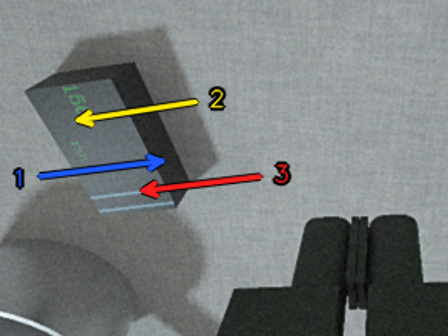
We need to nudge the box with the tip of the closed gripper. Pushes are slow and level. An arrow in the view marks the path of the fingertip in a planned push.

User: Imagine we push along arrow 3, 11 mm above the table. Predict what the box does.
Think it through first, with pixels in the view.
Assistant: The push goes from [259, 176] to [143, 190].
In the view, it goes mostly left.
The center of mass is at [117, 143].
The push's line passes below the center of mass.
Pushing left, below the center of mass, turns it clockwise.
Answer: It slides, and turns clockwise by about 40° (seen from above).
